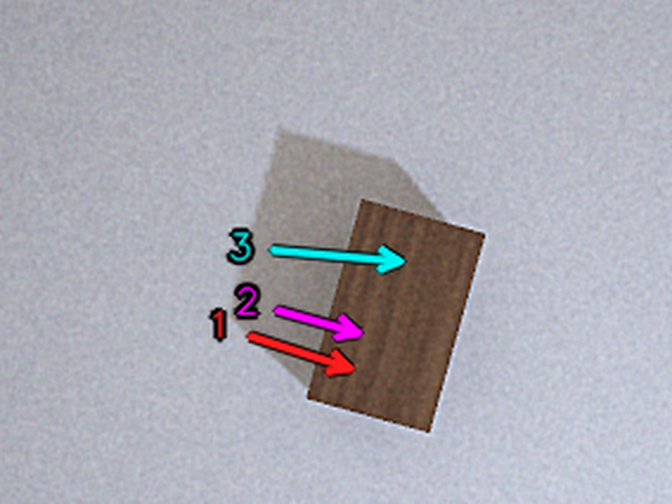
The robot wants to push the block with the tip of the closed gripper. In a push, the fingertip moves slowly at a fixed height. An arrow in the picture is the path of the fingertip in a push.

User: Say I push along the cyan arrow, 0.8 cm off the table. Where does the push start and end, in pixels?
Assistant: From (273, 250) to (400, 261)

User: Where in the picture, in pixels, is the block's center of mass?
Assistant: (394, 319)

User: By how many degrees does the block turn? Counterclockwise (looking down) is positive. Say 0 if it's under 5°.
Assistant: -31
